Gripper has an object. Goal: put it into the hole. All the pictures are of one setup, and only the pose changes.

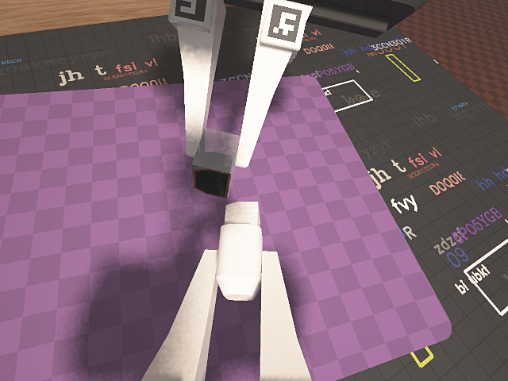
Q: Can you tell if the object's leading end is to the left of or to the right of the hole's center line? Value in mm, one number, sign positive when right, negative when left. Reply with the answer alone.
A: 19
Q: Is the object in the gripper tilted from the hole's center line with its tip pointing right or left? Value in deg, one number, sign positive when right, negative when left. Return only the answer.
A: -8

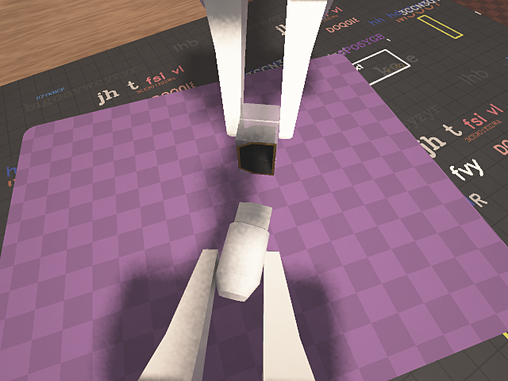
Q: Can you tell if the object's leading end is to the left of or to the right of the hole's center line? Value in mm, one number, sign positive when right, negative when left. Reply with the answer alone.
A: 2
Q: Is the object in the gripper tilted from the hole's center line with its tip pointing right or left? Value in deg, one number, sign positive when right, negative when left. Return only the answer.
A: 5

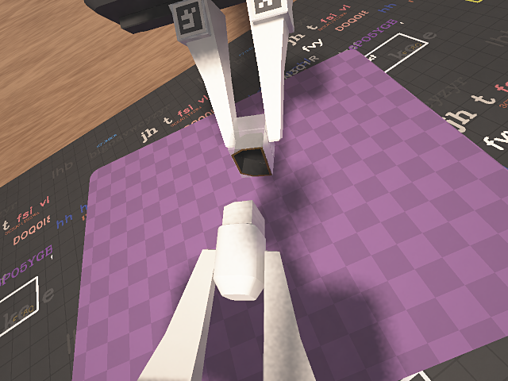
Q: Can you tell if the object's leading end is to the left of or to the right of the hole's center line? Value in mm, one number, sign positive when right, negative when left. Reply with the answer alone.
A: -1
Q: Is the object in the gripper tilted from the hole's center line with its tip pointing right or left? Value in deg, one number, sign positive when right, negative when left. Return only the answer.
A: -4

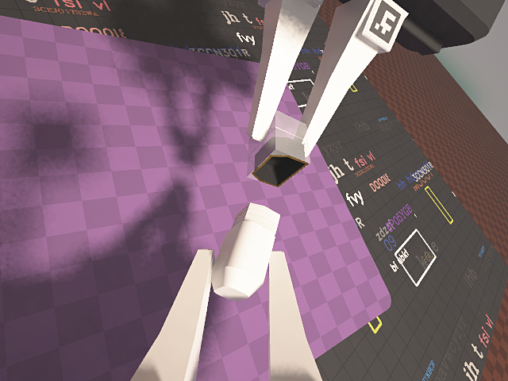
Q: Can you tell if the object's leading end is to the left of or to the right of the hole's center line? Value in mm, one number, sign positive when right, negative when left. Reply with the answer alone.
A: -10
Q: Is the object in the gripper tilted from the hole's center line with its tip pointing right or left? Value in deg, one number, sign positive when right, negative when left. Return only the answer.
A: 13

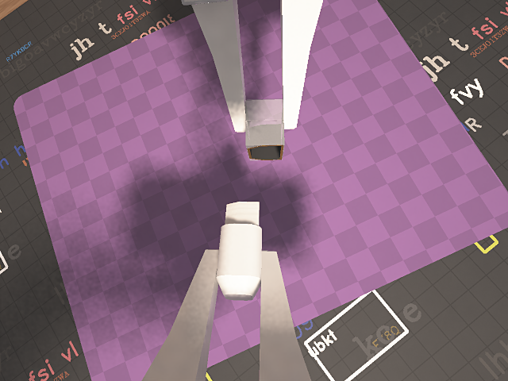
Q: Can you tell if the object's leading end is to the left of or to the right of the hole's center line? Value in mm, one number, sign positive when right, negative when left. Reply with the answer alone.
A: -11
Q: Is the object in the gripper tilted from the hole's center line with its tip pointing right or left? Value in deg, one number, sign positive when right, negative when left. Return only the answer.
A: 2

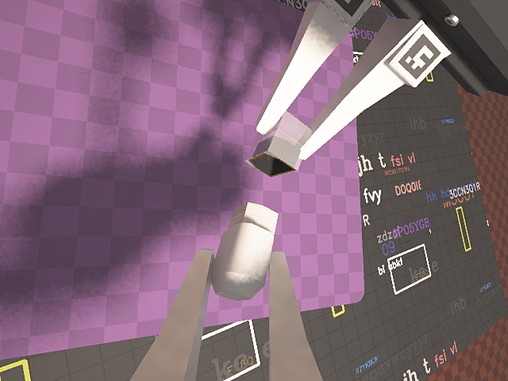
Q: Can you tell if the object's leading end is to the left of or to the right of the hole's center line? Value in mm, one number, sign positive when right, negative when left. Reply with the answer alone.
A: 2
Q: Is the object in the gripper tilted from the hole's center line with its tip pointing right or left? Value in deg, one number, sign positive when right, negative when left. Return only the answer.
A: -8

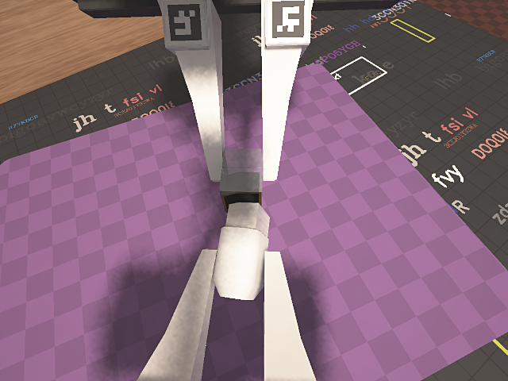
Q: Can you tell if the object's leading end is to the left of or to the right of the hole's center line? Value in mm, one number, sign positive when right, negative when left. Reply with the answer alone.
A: 4
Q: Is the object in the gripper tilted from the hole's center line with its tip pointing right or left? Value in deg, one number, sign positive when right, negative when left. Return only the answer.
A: 5

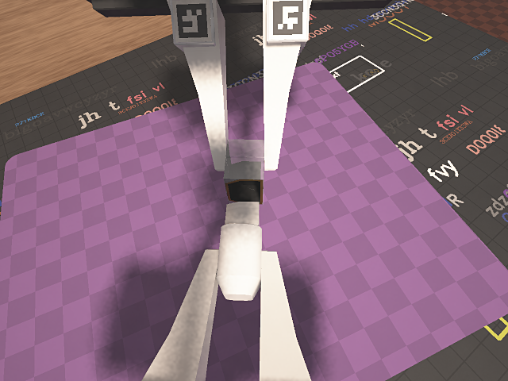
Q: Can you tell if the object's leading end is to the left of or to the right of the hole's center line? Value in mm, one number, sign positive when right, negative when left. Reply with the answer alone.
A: 0
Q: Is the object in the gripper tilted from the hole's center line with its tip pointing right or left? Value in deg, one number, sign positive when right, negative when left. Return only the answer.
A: 0
